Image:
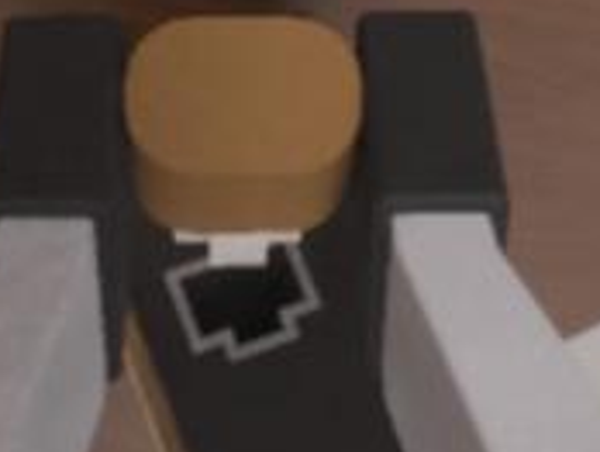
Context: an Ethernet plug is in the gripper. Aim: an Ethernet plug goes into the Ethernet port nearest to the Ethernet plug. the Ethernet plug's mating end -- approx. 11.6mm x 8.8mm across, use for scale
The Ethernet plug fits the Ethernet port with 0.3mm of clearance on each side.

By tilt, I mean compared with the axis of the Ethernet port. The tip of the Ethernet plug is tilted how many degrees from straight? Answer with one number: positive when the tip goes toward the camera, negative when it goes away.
-2°
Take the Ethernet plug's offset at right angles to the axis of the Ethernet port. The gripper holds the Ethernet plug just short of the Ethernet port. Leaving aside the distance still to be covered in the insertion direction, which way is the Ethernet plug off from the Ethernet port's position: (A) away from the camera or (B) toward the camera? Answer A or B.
A
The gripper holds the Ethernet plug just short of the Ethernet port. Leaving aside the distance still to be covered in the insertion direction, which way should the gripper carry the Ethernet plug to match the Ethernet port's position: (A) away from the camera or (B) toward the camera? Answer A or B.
B
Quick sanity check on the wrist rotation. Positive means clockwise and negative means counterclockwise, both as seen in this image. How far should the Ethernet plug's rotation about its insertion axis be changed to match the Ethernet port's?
-20°
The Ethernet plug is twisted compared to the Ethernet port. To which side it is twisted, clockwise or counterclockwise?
Clockwise
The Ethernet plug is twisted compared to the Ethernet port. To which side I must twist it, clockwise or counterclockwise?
Counterclockwise
